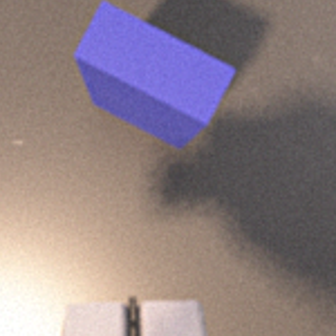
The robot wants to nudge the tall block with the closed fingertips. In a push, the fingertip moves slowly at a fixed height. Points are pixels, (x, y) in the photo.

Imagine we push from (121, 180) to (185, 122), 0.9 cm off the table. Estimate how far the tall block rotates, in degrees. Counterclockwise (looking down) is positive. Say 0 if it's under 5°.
37
